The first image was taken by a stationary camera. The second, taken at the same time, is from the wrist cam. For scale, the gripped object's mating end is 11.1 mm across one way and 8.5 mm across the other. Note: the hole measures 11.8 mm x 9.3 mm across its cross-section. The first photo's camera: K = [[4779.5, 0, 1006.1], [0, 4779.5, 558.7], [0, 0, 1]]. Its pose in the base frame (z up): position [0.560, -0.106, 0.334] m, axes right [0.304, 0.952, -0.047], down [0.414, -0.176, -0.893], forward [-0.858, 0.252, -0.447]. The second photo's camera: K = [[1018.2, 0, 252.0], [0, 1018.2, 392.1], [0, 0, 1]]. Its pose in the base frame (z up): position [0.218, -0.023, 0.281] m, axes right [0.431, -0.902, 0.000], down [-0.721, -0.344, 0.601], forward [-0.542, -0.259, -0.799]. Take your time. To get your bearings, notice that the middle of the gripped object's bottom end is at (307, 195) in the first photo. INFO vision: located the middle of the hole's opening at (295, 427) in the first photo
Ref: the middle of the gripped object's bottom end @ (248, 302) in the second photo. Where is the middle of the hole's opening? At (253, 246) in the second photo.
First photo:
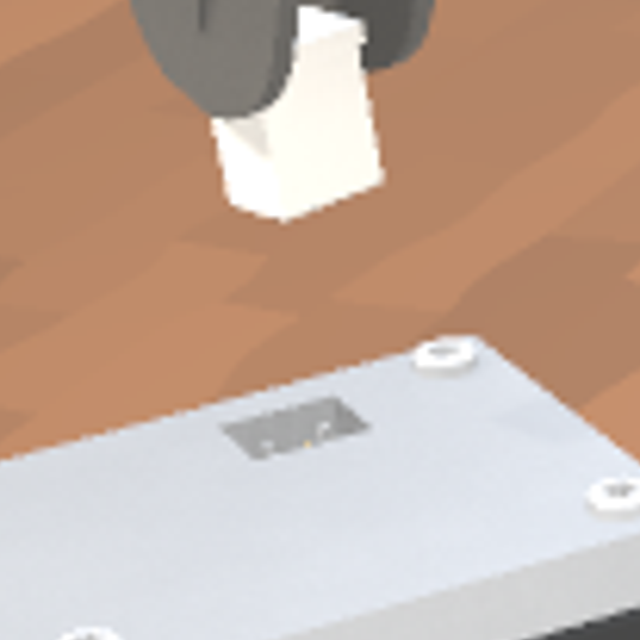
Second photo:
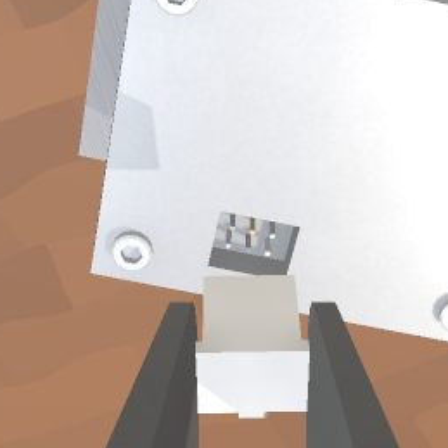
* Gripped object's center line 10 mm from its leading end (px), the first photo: (286, 90)
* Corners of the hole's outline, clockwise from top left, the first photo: (217, 426), (334, 395), (373, 428), (255, 461)
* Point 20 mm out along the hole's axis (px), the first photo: (270, 229)
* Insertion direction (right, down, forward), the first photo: [0.05, 0.89, 0.45]
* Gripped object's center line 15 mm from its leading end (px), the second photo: (252, 381)
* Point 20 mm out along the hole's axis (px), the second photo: (253, 321)
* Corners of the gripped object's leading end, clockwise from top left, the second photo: (203, 274), (294, 273), (292, 328), (205, 330)
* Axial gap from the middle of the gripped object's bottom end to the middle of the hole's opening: 24.8 mm
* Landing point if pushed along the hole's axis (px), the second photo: (249, 211)
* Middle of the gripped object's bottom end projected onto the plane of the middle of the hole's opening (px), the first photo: (337, 443)
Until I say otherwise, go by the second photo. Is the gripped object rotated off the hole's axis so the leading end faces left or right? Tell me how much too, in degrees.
Left, 2°
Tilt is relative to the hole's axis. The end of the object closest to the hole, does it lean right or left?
It leans left.
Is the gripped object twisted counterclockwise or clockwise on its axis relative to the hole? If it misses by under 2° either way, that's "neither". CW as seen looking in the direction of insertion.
Counterclockwise
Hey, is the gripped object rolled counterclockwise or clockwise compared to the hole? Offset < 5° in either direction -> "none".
Counterclockwise
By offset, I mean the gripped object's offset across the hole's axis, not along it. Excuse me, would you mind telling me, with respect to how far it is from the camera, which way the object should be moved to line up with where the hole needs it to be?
Farther from the camera
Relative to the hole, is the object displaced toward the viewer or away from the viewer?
Toward the viewer
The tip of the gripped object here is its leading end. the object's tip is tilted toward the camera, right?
yes
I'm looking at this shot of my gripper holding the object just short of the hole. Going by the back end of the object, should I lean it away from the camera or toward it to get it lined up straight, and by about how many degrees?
Toward the camera, 4°
